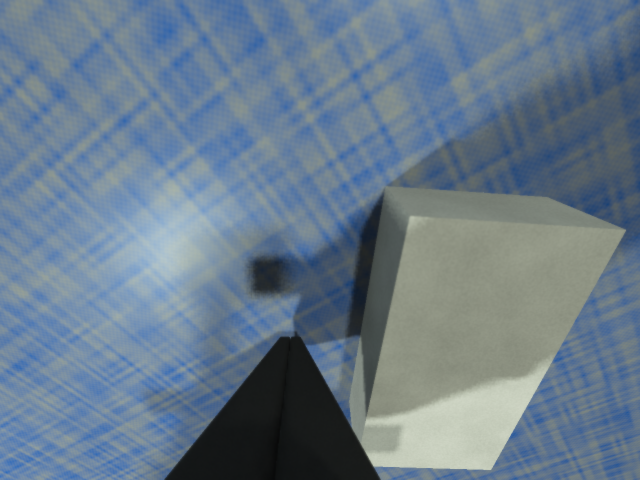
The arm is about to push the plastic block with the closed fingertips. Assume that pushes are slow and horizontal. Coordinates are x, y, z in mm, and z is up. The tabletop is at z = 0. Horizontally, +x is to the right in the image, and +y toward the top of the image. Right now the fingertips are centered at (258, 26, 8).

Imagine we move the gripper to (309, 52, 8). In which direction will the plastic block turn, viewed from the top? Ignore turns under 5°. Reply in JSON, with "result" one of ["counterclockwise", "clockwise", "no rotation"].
{"result": "clockwise"}

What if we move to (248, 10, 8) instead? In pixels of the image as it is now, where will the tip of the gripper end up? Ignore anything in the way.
(269, 376)

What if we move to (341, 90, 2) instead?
(514, 203)

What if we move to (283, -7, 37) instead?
(351, 468)

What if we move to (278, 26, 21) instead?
(339, 375)

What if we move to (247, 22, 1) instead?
(268, 346)
